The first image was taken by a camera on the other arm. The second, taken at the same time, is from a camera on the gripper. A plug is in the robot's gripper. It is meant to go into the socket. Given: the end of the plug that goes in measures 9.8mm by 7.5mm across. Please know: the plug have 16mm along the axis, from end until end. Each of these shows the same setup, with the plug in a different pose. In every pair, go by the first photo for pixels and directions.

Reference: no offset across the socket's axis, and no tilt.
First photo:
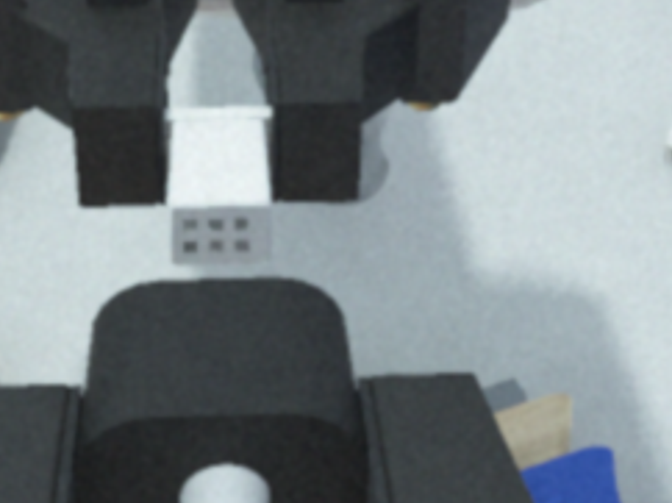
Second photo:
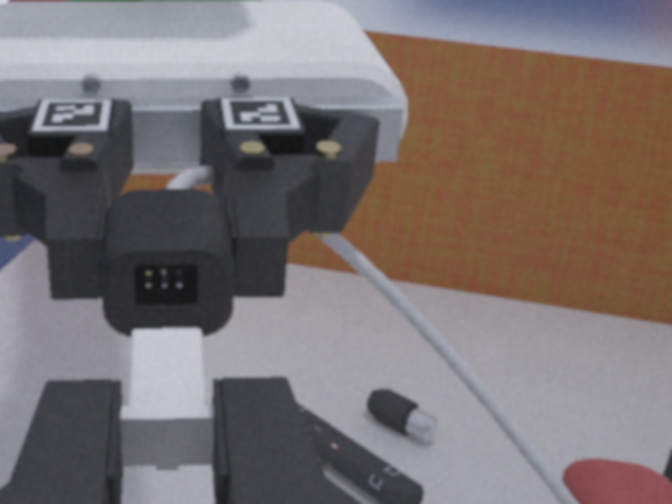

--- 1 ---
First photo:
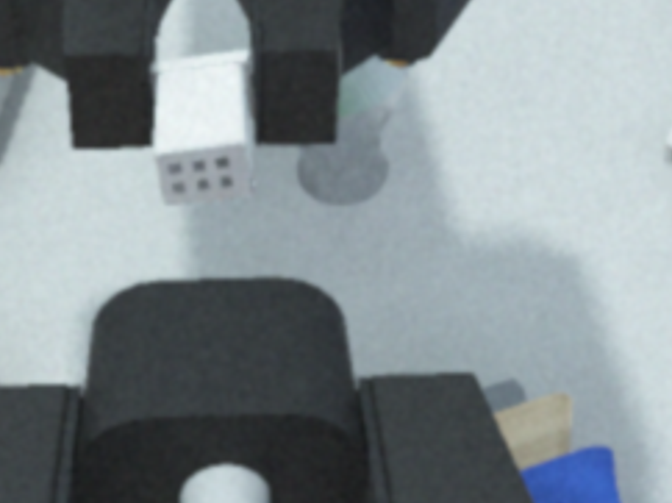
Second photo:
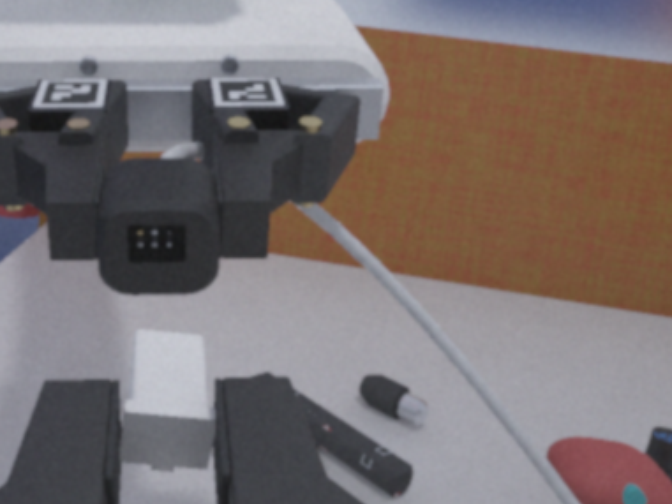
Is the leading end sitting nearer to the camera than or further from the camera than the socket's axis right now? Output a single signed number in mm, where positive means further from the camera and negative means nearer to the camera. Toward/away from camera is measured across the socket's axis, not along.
1

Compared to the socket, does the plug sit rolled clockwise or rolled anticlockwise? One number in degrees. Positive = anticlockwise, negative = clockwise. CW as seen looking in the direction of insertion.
-8
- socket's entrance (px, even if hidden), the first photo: x=222, y=342

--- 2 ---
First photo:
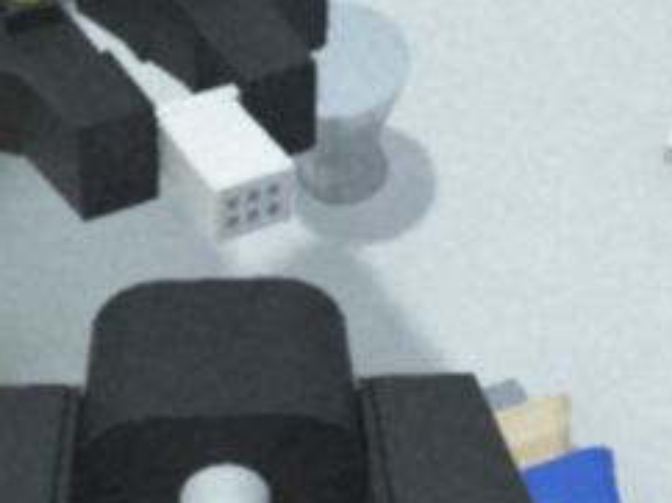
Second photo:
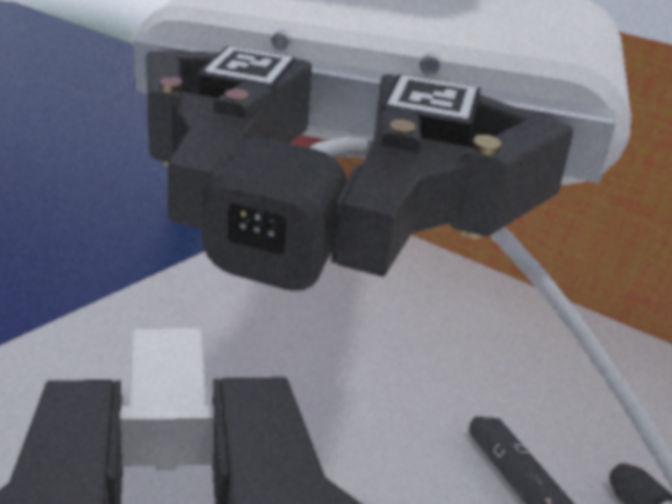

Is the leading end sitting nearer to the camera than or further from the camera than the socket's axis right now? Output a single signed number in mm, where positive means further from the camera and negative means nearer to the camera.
5

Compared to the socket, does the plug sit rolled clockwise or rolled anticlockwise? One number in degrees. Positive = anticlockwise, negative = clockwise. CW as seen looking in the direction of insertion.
0
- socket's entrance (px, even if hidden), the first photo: x=222, y=342

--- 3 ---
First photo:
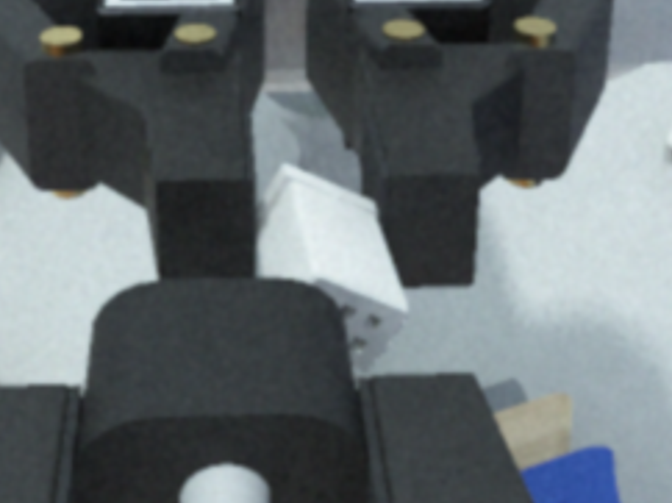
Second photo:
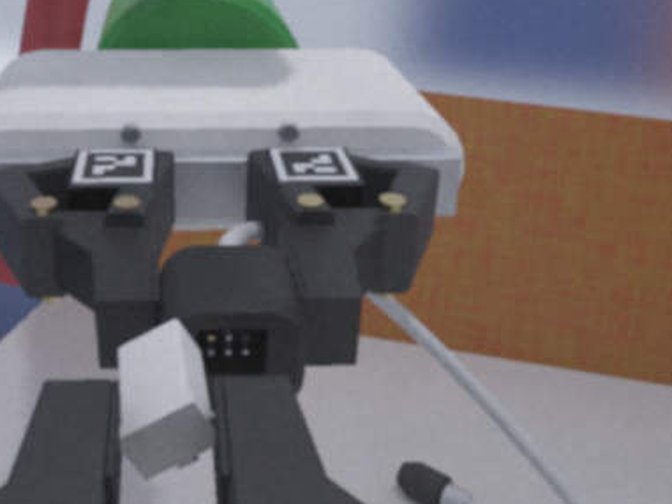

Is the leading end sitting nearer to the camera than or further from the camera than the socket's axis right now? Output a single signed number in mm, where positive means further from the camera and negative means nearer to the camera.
0

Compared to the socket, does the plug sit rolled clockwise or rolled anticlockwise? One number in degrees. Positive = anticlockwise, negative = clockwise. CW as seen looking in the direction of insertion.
29
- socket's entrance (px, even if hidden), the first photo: x=222, y=342
